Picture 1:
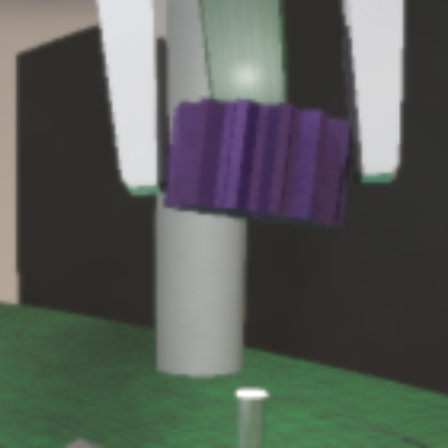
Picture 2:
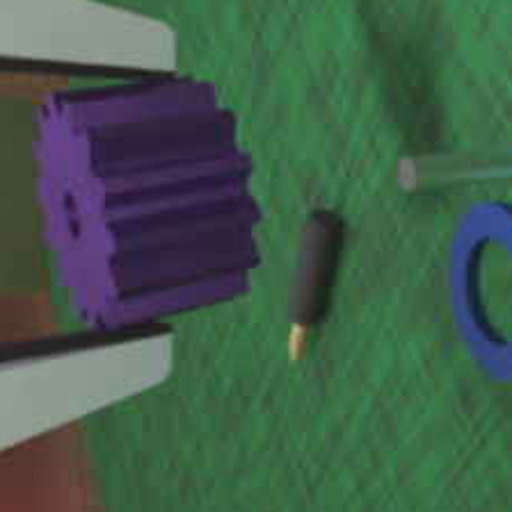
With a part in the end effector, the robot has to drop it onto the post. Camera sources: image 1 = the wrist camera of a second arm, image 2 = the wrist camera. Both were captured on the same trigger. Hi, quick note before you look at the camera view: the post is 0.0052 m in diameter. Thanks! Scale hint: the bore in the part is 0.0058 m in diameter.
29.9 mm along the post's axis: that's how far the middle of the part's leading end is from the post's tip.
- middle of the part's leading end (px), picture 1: x=252, y=216
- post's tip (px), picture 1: x=251, y=393
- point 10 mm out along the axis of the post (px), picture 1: x=253, y=335
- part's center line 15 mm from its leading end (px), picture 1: x=263, y=129
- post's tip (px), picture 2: x=406, y=174
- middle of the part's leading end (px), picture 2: x=210, y=188
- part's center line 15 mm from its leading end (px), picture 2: x=90, y=211
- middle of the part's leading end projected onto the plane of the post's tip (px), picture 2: x=415, y=169
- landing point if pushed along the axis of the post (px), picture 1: x=247, y=390
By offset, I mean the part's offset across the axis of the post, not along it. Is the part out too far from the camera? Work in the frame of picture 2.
No
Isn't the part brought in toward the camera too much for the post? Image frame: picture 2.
Yes
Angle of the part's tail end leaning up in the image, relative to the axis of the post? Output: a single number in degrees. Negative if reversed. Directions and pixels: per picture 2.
-5
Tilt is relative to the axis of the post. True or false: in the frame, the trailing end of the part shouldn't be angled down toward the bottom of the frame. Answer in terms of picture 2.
True
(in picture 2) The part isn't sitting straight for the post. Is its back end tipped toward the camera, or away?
Toward
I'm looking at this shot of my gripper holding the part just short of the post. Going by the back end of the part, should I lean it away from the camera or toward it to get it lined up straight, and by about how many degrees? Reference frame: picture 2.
Away from the camera, 4°
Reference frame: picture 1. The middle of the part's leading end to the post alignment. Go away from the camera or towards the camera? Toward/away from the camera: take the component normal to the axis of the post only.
towards
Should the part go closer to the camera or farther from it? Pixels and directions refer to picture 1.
Closer
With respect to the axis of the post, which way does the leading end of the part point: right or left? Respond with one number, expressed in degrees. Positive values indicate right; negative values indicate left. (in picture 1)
-5
